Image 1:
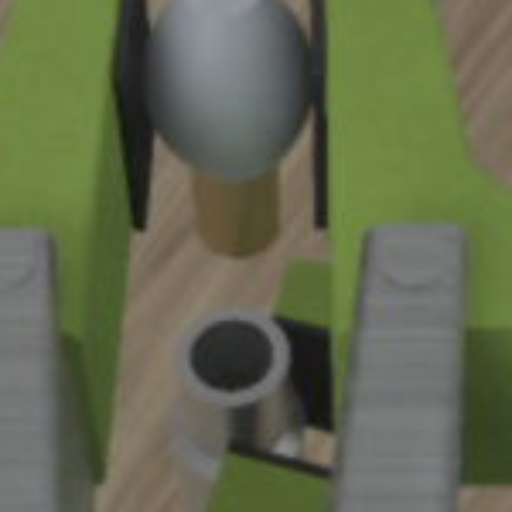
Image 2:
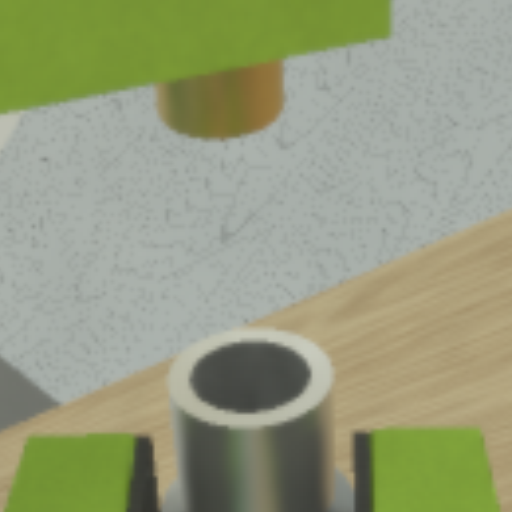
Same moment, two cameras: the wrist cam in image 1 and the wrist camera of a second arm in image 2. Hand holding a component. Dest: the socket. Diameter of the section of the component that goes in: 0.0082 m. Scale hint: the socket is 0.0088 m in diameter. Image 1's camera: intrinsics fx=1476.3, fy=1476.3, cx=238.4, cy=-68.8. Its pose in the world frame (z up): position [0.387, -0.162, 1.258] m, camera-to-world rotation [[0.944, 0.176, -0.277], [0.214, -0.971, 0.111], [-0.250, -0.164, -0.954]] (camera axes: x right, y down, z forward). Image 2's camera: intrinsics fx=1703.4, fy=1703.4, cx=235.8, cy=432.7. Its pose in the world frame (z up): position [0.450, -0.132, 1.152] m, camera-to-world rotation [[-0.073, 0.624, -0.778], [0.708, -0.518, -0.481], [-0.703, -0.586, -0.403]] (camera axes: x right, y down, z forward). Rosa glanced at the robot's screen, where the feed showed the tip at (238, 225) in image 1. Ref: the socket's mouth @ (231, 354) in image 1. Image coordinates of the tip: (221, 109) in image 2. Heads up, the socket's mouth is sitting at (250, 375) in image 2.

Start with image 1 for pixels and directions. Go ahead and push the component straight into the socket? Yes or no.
No. Shift the component 2 mm left and 1 mm to the far side. Then push it straight in.
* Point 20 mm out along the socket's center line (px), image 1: (221, 233)
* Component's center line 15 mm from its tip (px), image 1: (231, 116)
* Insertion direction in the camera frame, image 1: [0.04, 0.77, 0.64]
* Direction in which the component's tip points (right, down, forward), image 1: [0.04, 0.77, 0.64]
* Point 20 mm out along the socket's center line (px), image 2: (234, 130)
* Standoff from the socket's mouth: 23 mm
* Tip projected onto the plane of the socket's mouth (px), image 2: (240, 393)
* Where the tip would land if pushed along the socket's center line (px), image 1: (248, 364)
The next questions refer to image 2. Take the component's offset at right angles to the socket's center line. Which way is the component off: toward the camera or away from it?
Toward the camera, 2 mm.
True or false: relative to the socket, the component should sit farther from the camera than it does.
True
